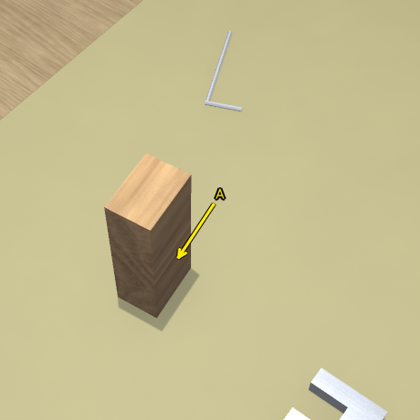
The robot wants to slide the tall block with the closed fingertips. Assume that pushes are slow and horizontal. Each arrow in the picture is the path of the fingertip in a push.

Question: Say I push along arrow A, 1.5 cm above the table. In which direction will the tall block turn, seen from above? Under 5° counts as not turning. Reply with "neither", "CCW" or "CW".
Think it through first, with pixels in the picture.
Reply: The push goes from (213, 204) to (178, 257).
In the picture, it goes mostly down.
The center of mass is at (151, 240). Projected to the push's height, it's at (153, 271).
The push's line passes right of the center of mass.
Pushing down, right of the center of mass, turns it clockwise.
Answer: CW
